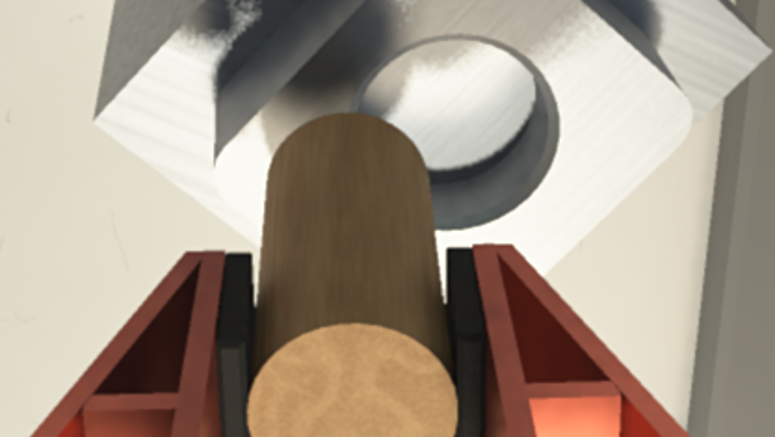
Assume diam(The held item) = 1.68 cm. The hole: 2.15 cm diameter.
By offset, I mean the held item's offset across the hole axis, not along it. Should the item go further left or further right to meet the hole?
right

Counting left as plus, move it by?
-12.1 mm

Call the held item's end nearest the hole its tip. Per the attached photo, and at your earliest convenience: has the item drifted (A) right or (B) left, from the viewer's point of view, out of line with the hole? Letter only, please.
B

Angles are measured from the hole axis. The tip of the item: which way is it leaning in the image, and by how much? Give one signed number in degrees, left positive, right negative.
-3°

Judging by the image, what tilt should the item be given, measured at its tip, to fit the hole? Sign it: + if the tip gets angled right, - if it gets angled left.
-3°
